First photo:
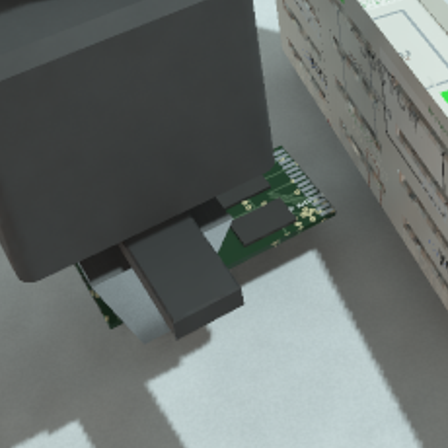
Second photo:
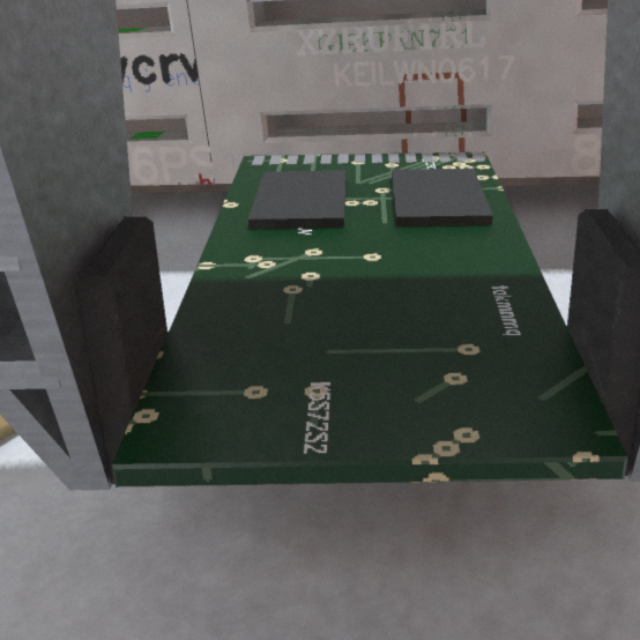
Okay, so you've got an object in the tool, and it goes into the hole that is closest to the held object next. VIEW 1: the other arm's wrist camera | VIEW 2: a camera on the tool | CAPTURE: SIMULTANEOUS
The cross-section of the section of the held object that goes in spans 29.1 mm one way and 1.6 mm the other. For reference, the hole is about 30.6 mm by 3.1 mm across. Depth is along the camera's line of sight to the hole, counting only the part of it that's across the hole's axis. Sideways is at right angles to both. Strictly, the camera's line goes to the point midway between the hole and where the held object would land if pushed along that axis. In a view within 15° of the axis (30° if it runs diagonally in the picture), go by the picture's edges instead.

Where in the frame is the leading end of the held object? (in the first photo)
(308, 178)
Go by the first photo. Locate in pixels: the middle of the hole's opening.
(361, 156)
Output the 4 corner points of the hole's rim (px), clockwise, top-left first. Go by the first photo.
(340, 119), (384, 187), (384, 196), (341, 127)
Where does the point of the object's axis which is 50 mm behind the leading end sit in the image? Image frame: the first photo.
(132, 264)
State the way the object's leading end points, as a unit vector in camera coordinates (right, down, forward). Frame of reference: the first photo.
[0.83, -0.35, 0.43]
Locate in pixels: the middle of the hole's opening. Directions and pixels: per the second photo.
(374, 124)
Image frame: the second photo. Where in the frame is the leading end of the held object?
(364, 159)
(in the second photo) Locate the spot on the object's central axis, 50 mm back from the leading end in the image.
(368, 367)
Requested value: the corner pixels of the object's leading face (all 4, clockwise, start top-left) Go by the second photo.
(243, 155), (485, 151), (484, 164), (244, 168)
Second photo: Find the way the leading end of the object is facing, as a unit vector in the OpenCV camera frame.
[-0.01, -0.45, 0.89]
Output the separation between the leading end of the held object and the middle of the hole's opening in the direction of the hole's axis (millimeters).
15.9 mm
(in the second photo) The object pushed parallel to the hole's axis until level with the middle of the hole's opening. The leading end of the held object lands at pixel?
(382, 126)
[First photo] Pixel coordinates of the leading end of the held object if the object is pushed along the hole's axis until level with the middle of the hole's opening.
(363, 159)
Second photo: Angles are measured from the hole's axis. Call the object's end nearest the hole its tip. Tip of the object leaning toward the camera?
No
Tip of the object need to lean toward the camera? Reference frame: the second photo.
Yes
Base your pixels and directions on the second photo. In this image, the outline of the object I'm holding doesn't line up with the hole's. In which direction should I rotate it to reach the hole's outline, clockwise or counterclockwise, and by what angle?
Counterclockwise, 3°.
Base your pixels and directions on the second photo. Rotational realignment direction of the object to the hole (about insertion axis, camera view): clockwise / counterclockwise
counterclockwise
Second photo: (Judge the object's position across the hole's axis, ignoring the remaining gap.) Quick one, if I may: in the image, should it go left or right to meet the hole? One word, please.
left
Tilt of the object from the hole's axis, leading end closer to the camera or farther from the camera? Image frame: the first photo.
farther
